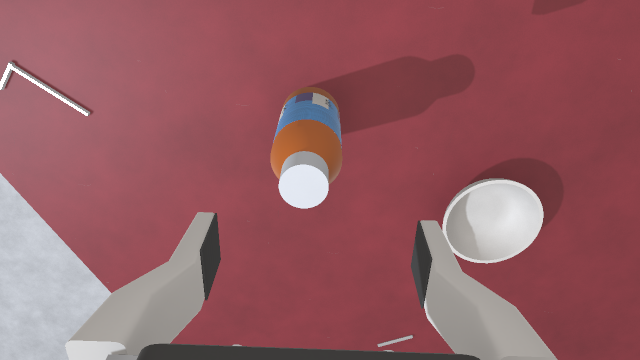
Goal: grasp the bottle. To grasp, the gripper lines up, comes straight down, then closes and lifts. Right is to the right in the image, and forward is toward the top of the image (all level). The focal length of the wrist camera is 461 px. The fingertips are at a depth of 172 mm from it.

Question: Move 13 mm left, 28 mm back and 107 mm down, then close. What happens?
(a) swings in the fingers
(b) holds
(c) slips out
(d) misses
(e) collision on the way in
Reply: b
